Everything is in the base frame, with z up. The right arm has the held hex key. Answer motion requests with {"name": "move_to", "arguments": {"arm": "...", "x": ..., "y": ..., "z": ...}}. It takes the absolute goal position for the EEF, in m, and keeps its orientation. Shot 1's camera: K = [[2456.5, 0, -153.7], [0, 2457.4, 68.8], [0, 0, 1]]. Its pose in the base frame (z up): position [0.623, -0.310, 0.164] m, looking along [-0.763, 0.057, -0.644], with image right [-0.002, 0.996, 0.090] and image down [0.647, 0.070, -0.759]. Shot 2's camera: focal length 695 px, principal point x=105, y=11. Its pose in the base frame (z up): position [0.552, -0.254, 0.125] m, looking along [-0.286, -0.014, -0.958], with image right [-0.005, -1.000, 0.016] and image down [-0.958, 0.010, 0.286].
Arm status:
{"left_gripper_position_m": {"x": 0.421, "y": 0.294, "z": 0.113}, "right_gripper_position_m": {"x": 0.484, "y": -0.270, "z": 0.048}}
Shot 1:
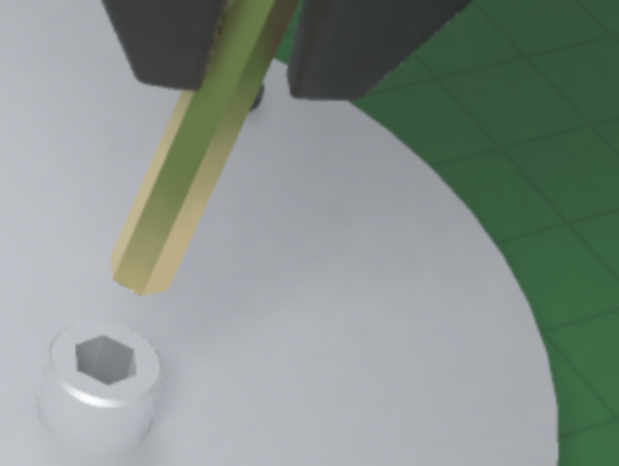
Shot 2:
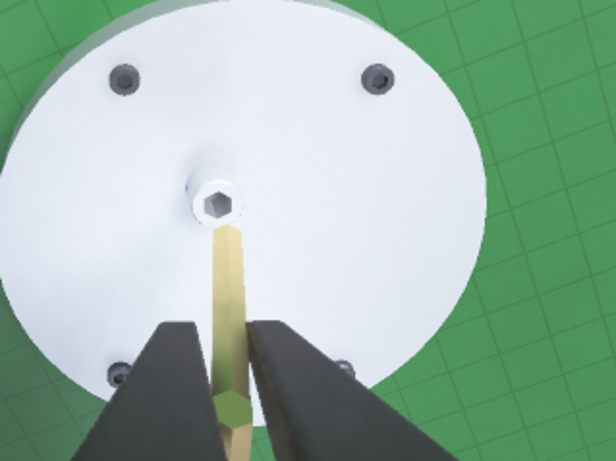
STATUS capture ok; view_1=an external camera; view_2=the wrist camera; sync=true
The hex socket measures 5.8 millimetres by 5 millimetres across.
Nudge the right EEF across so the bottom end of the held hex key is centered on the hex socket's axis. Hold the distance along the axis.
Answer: {"name": "move_to", "arguments": {"arm": "right", "x": 0.482, "y": -0.271, "z": 0.048}}
